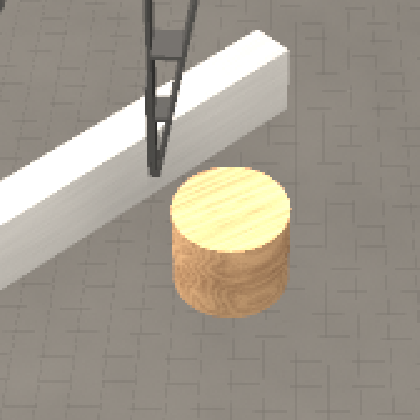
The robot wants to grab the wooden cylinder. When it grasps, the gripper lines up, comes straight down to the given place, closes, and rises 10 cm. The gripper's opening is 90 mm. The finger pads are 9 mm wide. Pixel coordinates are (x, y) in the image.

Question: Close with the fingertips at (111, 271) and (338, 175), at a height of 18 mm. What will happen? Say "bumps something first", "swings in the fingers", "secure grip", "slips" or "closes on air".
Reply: secure grip
